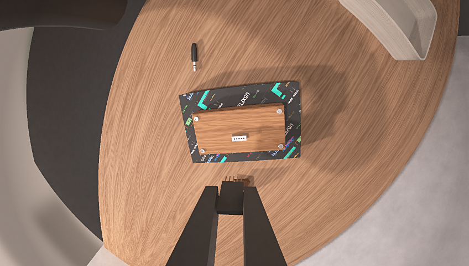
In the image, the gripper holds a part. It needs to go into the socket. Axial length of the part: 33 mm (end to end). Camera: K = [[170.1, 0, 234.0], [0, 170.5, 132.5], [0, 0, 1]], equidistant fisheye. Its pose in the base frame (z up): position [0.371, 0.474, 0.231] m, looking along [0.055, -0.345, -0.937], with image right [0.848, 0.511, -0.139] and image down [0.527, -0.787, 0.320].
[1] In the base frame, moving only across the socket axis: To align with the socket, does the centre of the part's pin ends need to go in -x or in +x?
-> -x

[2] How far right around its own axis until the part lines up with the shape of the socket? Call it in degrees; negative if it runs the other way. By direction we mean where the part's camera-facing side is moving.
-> -7

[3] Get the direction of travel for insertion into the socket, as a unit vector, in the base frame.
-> [0.00, 0.00, -1.00]

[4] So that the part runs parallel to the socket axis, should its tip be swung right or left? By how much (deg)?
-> Right, 5 degrees

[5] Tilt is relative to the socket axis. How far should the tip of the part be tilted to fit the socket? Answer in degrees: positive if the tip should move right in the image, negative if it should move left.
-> +5°

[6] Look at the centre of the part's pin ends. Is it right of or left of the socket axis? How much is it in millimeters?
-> Right, 4.6 mm

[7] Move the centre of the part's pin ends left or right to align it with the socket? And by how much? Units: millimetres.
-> Left, 4.6 mm

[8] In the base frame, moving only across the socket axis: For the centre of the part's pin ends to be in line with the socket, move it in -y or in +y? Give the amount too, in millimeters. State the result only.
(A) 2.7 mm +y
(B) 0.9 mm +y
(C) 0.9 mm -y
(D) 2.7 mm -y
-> D

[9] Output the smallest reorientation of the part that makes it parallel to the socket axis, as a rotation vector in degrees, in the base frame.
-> [1, -5, 0]

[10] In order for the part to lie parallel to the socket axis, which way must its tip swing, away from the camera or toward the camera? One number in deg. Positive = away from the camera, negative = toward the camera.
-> 1

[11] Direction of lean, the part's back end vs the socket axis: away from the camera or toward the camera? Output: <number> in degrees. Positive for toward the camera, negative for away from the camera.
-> -1

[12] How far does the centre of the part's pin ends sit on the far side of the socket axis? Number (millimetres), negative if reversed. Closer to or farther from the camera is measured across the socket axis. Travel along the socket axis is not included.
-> -1.4
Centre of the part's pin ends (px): (233, 176)
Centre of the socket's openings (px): (239, 138)
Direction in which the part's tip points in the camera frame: [0.06, -0.35, 0.93]

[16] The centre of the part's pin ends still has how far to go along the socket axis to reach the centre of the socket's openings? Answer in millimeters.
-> Unclear from this far: about 58 to 77 mm. A closer look would help.
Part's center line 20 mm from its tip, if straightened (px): (228, 195)
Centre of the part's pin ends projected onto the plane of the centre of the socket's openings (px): (243, 138)
